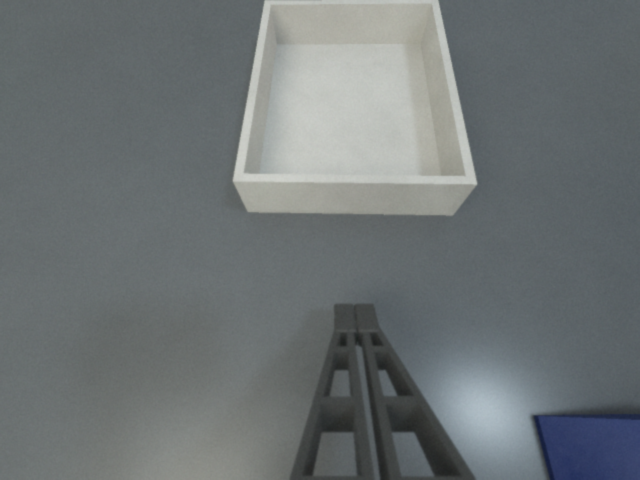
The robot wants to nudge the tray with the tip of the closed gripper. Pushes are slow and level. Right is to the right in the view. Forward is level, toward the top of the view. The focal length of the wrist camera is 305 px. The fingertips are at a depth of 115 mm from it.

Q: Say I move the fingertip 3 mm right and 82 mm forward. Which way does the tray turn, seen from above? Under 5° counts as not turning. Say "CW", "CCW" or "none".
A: none

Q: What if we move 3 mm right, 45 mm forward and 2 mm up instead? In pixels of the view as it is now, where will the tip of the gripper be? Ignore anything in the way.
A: (355, 206)

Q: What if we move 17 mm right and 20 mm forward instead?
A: (393, 261)
